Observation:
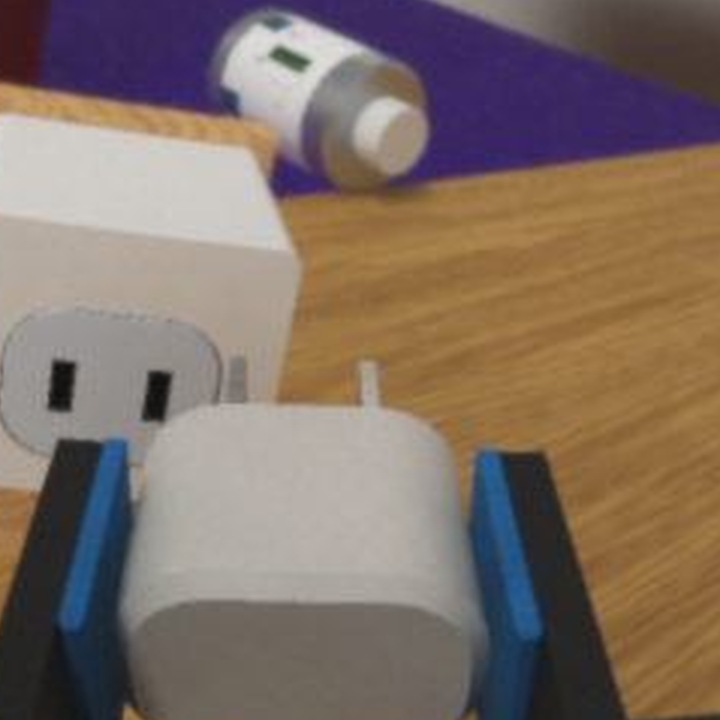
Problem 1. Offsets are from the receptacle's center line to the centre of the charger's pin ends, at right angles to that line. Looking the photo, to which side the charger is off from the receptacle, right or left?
Right
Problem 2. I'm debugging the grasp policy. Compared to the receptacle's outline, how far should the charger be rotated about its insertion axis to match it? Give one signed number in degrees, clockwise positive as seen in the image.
10°
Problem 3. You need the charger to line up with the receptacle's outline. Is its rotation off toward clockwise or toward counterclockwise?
It's off toward counterclockwise.
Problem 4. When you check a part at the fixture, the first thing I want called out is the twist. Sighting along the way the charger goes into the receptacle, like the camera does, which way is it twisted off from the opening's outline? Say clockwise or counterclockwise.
counterclockwise
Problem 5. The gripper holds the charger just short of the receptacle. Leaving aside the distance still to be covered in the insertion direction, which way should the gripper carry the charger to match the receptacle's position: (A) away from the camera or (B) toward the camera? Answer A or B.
A
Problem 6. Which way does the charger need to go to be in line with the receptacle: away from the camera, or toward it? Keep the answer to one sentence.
It needs to go away from the camera.
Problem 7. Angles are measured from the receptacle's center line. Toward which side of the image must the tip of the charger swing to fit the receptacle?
Left
